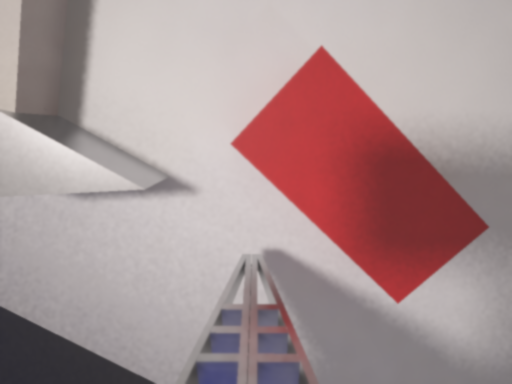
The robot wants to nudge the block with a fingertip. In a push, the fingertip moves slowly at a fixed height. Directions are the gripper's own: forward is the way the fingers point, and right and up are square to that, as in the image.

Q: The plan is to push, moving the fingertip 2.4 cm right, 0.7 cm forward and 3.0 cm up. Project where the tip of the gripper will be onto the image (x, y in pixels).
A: (326, 171)

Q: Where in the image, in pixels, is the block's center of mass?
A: (350, 179)

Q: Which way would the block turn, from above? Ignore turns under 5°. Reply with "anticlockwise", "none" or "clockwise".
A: clockwise
